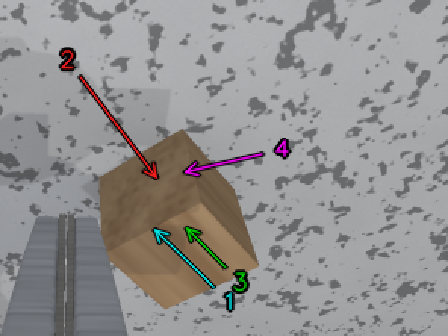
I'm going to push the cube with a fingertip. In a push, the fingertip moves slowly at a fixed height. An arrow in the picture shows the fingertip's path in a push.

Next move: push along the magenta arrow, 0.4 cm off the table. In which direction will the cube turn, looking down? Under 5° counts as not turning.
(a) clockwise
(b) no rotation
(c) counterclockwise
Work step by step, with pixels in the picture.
The push goes from (262, 154) to (185, 171).
In the picture, it goes mostly left.
The center of mass is at (173, 219). Projected to the push's height, it's at (168, 191).
The push's line passes above the center of mass.
Pushing left, above the center of mass, turns it counterclockwise.
Answer: c
